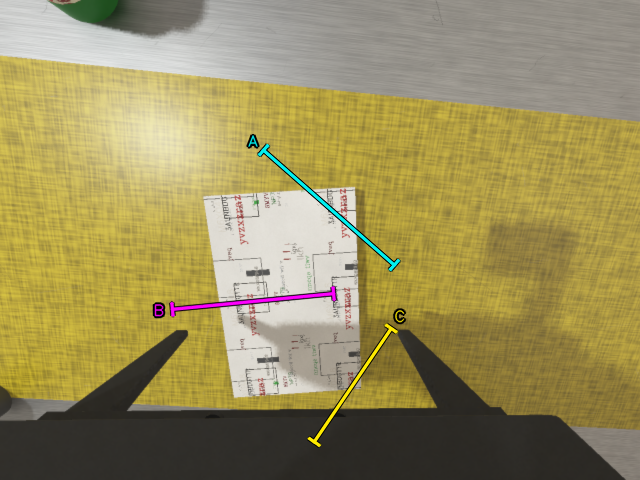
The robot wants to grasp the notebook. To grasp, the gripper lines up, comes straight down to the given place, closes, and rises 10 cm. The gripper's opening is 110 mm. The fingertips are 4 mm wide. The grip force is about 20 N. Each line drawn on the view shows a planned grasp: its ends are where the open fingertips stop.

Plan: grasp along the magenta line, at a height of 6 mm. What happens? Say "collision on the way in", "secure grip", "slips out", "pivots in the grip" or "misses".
collision on the way in
